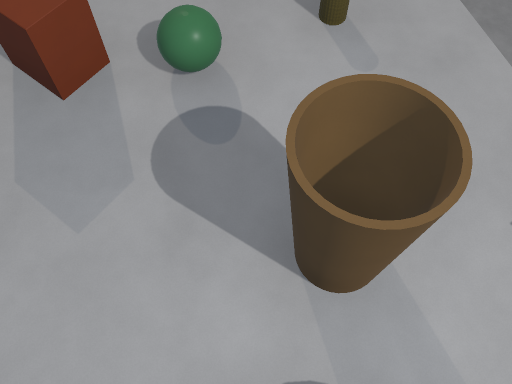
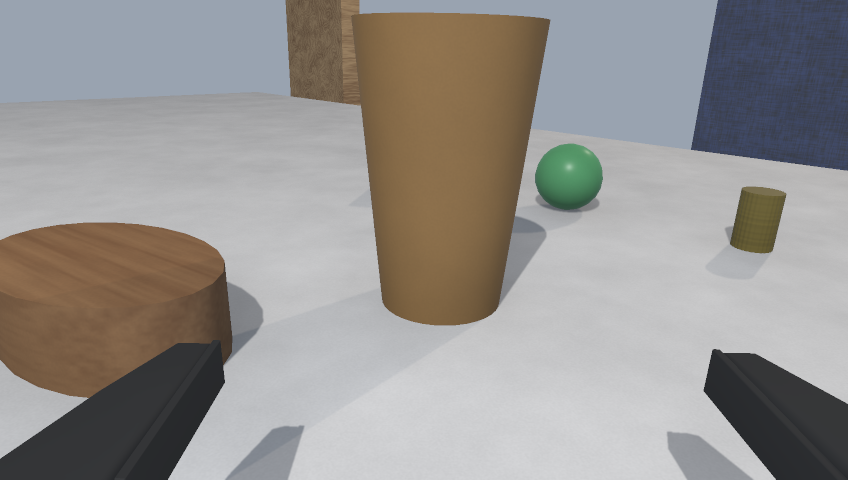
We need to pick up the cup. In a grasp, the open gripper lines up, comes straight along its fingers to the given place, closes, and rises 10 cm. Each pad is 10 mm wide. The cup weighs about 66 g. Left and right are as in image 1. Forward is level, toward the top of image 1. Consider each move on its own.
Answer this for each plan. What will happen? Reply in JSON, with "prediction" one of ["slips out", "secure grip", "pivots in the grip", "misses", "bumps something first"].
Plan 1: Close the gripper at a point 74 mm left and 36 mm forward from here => {"prediction": "misses"}
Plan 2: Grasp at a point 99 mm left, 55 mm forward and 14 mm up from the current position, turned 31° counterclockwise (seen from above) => {"prediction": "secure grip"}
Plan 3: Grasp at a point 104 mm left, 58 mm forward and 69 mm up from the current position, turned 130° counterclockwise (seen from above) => {"prediction": "secure grip"}
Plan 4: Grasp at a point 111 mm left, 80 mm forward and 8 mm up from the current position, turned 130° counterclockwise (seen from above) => {"prediction": "bumps something first"}
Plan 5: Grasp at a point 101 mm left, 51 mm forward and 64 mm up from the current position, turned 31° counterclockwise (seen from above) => {"prediction": "secure grip"}
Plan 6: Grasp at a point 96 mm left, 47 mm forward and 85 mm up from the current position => {"prediction": "misses"}
